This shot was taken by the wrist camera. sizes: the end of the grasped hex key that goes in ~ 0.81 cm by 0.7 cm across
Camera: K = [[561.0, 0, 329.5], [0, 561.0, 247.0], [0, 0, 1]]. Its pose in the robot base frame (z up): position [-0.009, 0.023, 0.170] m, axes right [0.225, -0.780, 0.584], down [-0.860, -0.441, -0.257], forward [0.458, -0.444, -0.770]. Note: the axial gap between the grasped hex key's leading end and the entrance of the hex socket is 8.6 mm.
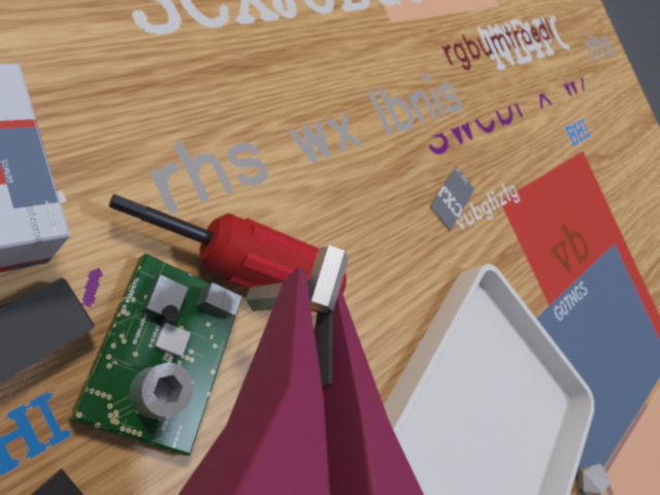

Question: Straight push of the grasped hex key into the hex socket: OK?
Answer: Not yet. Swing the grasped hex key's back end 7.9° toward the top of the picture, pivoting on its tip. Shift the grasped hex key 17.3 mm toward the bottom of the picture and 29.0 mm nearer to the camera. Then push it straight in.
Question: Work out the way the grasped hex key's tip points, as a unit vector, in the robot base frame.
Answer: [0.10, 0.09, -0.99]
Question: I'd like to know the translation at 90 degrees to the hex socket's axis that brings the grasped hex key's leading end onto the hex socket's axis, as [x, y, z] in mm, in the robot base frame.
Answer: [-31.2, 12.9, 0.0]
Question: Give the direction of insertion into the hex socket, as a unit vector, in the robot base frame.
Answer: [0.00, 0.00, -1.00]
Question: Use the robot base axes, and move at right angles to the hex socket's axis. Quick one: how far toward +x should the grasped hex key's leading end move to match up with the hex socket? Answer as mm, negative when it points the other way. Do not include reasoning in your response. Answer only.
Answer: -31.2
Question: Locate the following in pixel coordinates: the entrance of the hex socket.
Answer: (168, 389)
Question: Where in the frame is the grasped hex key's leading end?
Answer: (256, 298)
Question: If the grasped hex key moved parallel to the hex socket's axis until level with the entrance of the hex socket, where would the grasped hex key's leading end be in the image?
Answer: (242, 303)
